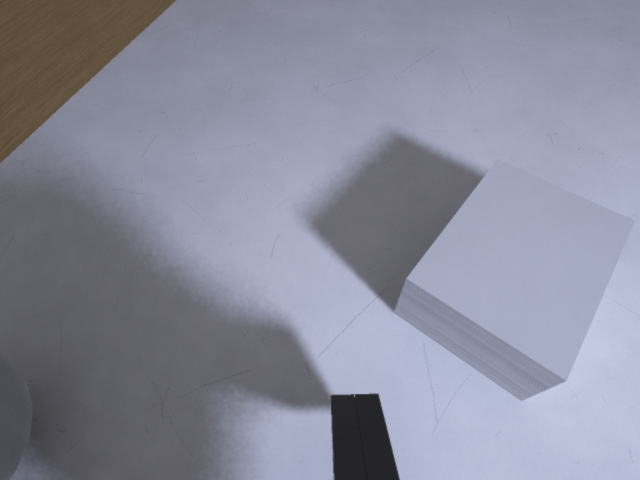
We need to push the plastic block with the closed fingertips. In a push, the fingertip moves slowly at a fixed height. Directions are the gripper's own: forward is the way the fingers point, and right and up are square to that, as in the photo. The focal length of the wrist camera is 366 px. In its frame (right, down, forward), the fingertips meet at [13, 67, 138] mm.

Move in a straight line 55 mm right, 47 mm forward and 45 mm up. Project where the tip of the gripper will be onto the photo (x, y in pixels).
[460, 264]

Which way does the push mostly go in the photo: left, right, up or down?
up

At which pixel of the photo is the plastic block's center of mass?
[508, 269]

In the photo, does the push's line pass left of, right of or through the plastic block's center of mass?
Left of it

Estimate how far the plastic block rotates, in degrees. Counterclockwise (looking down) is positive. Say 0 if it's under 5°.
-21
